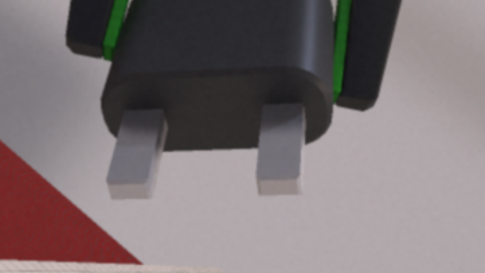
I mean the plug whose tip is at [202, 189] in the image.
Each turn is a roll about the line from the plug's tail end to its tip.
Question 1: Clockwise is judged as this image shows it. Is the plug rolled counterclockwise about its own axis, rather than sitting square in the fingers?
yes

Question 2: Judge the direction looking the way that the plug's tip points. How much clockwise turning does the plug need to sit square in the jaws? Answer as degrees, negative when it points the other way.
-17.1

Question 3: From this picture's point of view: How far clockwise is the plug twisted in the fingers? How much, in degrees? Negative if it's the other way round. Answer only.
-17.1

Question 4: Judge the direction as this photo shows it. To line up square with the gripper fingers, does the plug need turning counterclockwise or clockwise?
clockwise
